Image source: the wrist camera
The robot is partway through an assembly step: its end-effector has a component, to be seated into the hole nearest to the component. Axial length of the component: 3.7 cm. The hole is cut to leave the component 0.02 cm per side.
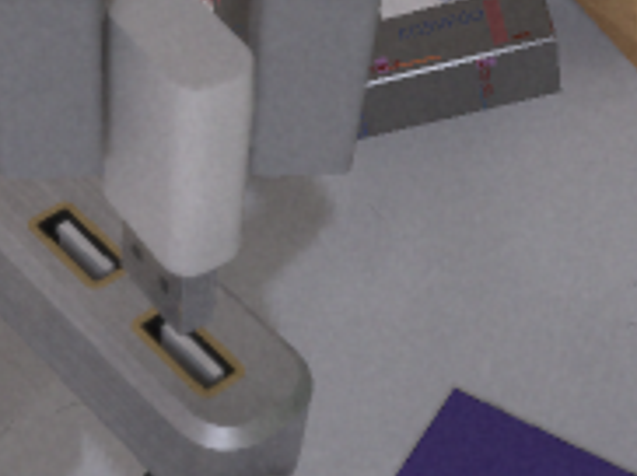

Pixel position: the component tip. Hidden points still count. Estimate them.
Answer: (166,293)

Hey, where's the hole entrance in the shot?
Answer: (187,348)

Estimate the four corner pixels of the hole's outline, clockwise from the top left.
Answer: (138,325), (169,306), (237,370), (206,391)

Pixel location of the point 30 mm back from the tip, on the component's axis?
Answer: (175,88)

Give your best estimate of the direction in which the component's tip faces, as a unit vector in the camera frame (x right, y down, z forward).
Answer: [0.01, 0.61, 0.79]

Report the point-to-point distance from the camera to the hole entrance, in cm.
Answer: 17.4 cm

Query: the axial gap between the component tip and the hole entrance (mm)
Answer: 13.1 mm

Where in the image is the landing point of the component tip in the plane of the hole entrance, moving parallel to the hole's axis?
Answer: (162,366)

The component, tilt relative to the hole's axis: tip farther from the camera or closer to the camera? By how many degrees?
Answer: 0°

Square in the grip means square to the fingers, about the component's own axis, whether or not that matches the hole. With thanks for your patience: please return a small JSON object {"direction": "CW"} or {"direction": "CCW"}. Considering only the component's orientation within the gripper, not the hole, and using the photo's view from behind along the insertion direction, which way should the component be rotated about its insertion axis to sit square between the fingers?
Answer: {"direction": "CW"}

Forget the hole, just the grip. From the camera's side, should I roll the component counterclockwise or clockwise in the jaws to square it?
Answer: clockwise

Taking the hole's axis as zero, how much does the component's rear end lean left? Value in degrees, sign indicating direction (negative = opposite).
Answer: 1

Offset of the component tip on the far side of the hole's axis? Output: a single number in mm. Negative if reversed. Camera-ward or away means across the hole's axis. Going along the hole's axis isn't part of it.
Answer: -2.9

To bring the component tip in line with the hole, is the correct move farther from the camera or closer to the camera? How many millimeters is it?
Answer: Farther, 2.9 mm

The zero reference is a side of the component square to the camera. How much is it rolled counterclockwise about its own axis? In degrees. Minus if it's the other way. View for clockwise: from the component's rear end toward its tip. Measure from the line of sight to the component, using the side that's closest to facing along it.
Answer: 35

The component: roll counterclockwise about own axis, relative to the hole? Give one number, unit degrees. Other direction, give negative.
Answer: -7

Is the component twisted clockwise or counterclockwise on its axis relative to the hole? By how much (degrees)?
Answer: Clockwise, 7°

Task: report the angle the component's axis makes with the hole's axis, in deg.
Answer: 1°
